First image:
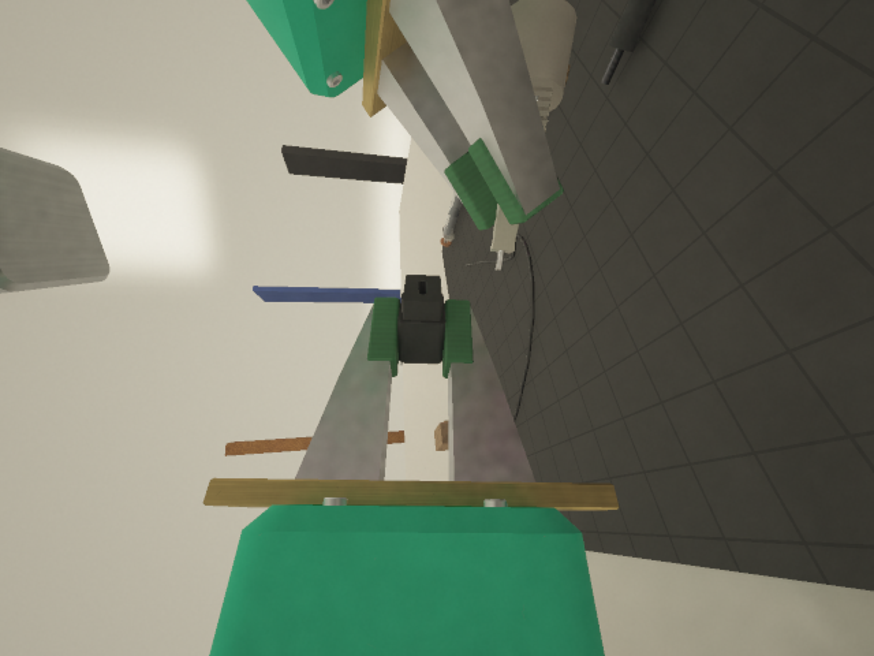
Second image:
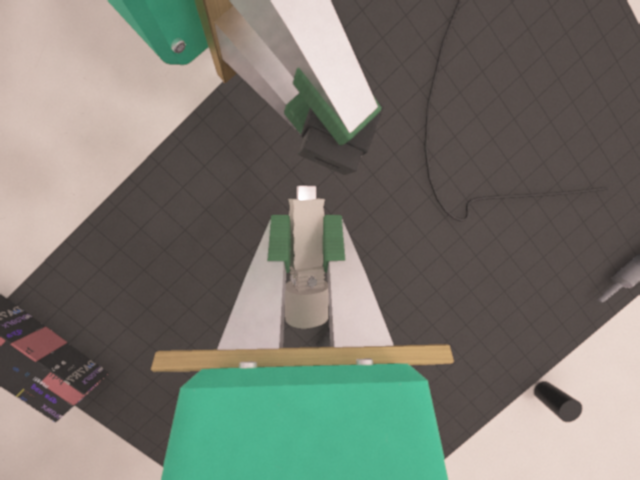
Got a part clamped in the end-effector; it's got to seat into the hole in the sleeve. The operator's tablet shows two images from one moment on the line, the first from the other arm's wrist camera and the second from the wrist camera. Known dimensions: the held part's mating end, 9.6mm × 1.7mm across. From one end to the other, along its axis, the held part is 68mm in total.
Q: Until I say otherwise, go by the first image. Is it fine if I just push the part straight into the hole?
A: Not yet. Tilt the part's tail end 2° to the left and 21° toward the viewer, pivoting on its leading end. Turn it 10° anticlockwise, as seen from its tail end. Shift the part 24.4 mm to the left and 3.0 mm toward the viewer. Then push it straight in.
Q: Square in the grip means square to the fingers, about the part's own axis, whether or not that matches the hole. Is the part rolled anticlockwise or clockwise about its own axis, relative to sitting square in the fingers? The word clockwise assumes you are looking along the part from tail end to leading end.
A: Clockwise
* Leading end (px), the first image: (498, 269)
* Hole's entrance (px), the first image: (422, 286)
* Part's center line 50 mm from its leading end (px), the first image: (525, 100)
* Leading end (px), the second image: (306, 186)
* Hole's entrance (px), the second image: (326, 162)
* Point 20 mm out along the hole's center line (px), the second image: (308, 214)
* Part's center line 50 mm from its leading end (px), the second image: (306, 284)
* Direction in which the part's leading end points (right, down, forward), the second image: [0.01, -0.97, -0.23]
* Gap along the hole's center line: 7.1 mm
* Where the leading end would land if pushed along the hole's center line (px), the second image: (311, 171)
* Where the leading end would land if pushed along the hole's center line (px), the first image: (495, 289)
